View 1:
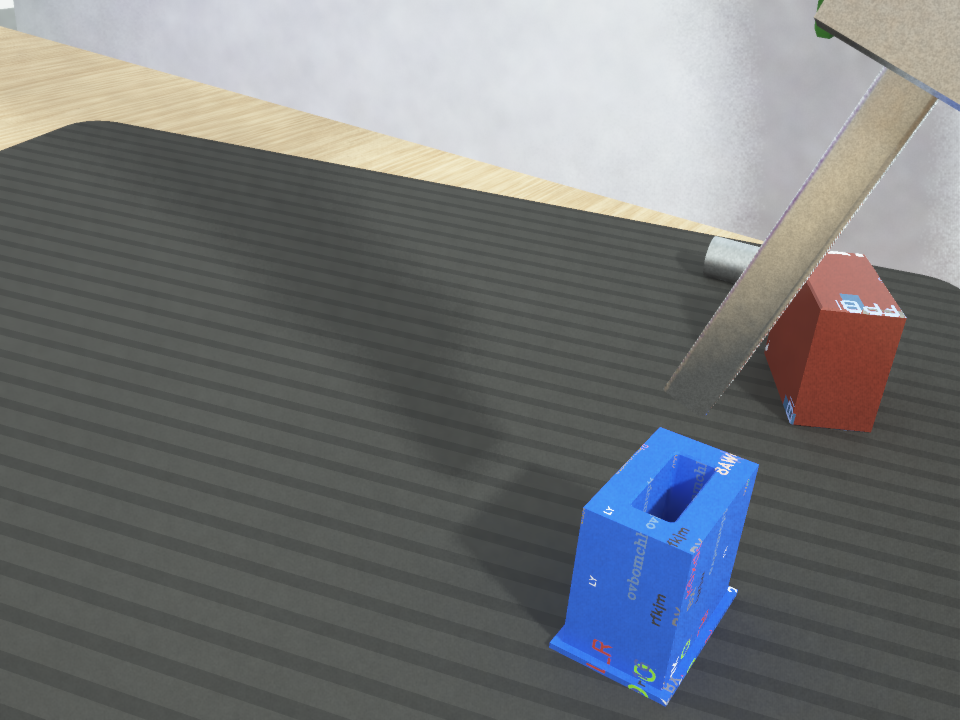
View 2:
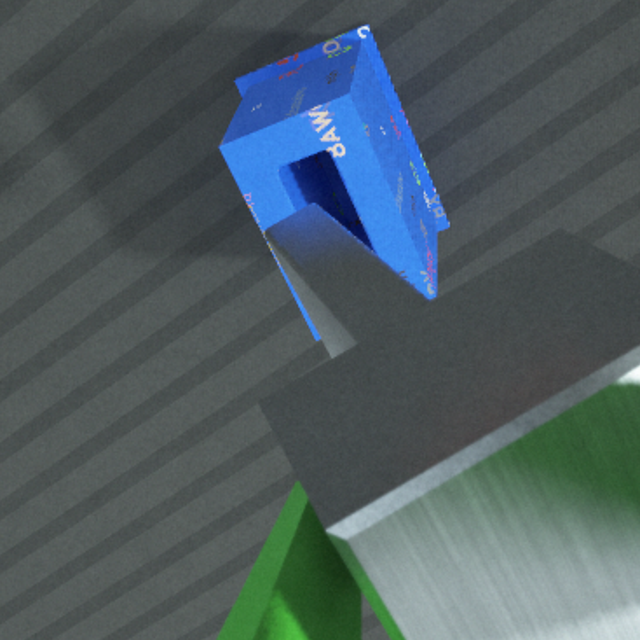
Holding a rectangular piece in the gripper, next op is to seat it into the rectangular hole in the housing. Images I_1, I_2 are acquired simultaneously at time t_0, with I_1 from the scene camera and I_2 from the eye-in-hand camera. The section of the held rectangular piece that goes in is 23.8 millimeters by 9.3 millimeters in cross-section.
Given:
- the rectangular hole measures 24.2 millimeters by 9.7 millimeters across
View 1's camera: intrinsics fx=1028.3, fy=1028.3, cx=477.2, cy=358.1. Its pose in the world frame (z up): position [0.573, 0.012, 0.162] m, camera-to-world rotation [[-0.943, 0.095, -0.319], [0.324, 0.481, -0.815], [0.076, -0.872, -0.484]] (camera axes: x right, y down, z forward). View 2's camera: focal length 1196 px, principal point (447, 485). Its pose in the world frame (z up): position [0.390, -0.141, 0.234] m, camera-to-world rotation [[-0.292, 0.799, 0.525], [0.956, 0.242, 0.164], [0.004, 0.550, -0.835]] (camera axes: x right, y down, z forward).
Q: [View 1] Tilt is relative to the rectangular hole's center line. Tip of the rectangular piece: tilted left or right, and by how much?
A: Left by 20°

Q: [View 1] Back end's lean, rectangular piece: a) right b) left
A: a

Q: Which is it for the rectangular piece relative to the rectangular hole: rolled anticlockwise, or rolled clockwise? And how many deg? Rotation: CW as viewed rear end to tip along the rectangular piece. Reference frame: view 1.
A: anticlockwise, 2°

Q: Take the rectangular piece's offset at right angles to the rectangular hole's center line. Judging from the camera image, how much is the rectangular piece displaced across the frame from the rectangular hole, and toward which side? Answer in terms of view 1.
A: 1.2 mm toward the right

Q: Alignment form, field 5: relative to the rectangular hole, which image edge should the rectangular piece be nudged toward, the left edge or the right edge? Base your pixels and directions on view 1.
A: Left edge

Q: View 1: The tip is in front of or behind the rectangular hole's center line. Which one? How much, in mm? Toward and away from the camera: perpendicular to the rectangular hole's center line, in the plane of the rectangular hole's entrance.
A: in front, 0.4 mm

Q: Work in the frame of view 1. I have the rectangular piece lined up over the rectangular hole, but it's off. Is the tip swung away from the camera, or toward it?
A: Away from the camera.

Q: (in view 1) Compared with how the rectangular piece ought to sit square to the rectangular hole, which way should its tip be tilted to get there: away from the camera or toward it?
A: Toward it
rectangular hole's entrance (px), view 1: (674, 485)
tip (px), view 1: (703, 379)
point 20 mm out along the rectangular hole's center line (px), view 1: (691, 403)
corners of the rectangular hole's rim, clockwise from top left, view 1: (676, 451), (717, 467), (673, 522), (629, 504)
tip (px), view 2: (325, 284)
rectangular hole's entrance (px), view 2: (331, 224)
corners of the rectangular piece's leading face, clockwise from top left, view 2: (261, 231), (316, 200), (385, 334), (334, 363)
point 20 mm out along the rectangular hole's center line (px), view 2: (321, 271)
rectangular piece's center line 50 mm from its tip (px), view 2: (420, 387)
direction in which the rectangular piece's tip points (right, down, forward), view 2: [-0.31, -0.39, 0.87]
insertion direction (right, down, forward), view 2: [0.00, -0.55, 0.84]
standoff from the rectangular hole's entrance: 26.1 mm
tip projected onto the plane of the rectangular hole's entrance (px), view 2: (338, 221)
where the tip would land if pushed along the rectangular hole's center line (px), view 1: (680, 487)

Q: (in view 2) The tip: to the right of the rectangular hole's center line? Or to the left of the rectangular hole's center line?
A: right

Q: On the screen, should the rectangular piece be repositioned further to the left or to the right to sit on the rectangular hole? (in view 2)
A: It should be repositioned further to the left.
